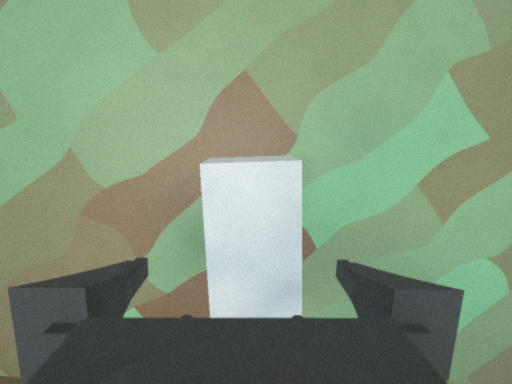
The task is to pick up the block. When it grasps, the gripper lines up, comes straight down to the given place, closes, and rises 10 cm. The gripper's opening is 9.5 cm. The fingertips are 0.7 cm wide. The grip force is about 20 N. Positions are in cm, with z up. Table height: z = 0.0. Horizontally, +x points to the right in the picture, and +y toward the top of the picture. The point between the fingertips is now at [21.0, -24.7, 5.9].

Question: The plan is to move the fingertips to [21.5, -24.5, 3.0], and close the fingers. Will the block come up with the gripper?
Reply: Yes
